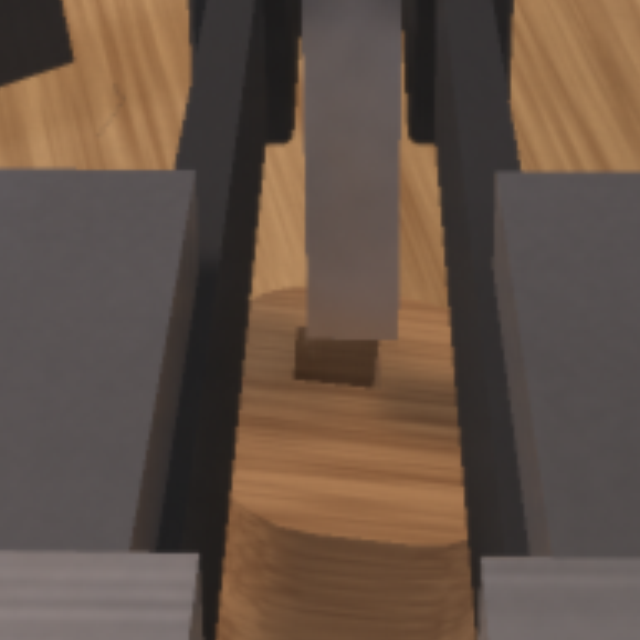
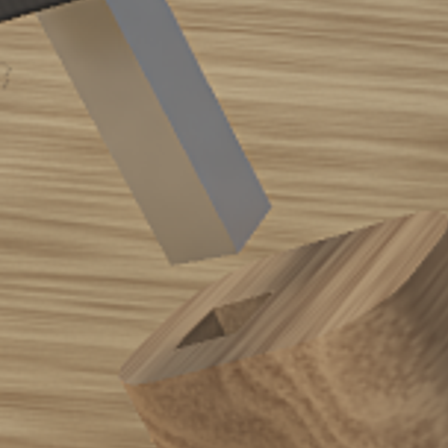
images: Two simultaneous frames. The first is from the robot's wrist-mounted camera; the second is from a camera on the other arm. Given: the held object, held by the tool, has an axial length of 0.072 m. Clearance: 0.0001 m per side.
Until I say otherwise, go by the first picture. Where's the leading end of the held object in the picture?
x=353, y=308
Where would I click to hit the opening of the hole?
x=338, y=356
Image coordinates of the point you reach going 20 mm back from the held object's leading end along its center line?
x=352, y=139
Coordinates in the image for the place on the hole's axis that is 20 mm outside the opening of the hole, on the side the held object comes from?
x=360, y=188
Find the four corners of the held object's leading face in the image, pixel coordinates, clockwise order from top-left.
x=310, y=279, x=396, y=279, x=398, y=339, x=307, y=338
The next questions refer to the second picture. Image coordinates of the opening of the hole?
x=224, y=320
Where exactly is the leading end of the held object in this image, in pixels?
x=221, y=236
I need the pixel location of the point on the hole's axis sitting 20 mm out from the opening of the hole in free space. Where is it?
x=141, y=163
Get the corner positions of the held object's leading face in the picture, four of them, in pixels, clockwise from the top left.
x=206, y=219, x=272, y=206, x=238, y=253, x=171, y=265
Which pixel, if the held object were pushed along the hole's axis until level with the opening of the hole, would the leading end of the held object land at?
x=260, y=308
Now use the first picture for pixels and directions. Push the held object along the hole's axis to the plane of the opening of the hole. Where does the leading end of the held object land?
x=342, y=386
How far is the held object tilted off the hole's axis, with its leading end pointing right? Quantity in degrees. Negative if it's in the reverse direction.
7
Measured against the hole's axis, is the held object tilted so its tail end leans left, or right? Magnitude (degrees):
7° left
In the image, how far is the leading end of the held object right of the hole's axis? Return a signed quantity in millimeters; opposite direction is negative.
0.8
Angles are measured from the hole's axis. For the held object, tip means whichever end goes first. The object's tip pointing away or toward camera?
away
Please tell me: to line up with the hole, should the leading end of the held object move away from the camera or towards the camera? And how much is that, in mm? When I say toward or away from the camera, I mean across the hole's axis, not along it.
4.8 mm away
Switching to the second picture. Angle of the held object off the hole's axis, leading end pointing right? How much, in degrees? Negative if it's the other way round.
0
